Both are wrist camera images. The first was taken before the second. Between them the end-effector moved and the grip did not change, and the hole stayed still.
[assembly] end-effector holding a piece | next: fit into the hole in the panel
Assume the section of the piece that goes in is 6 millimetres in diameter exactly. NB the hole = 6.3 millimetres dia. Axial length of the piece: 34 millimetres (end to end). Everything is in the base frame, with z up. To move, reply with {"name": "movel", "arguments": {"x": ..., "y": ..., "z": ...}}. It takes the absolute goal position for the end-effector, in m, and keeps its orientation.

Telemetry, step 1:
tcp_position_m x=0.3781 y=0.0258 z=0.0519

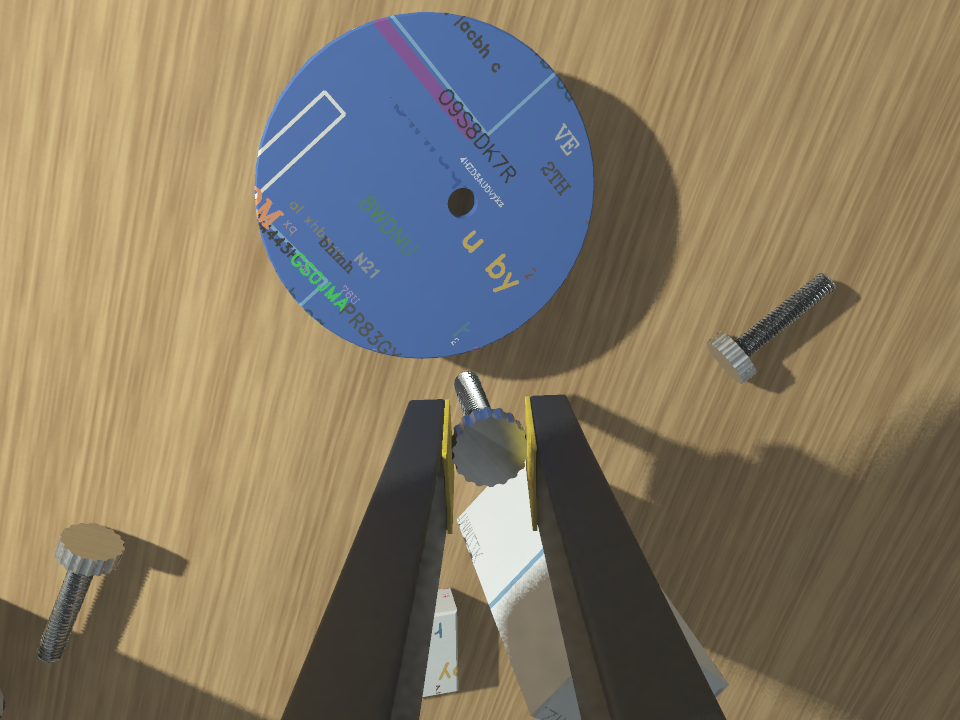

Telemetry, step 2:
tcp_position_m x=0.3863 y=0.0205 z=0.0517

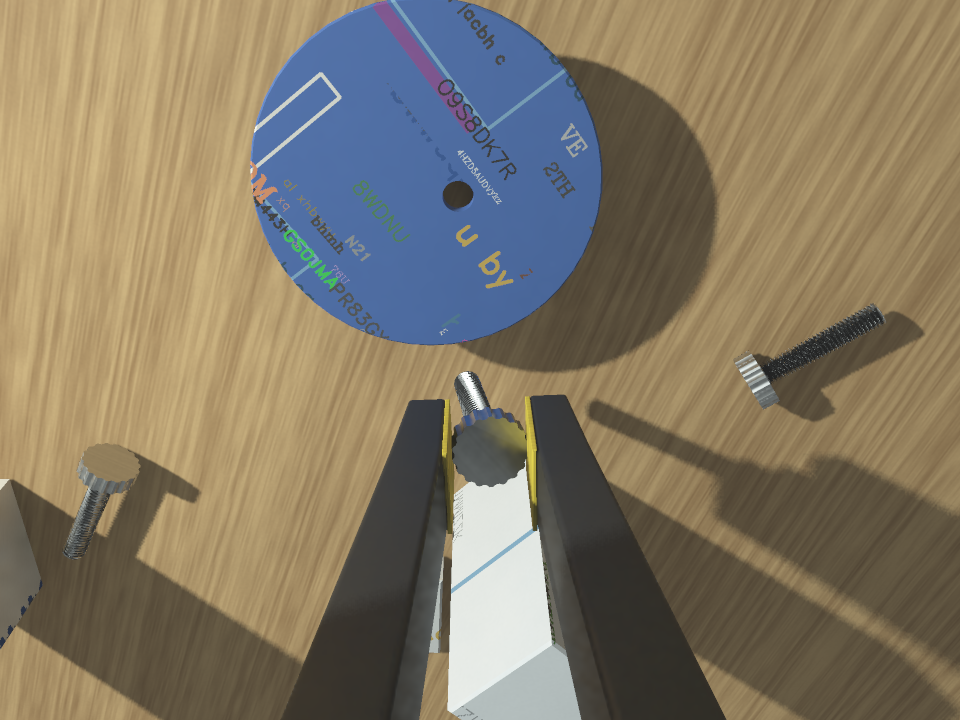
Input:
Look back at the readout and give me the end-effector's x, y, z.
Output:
x=0.3863 y=0.0205 z=0.0517

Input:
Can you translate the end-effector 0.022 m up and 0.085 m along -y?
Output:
{"name": "movel", "arguments": {"x": 0.3863, "y": -0.0645, "z": 0.0737}}
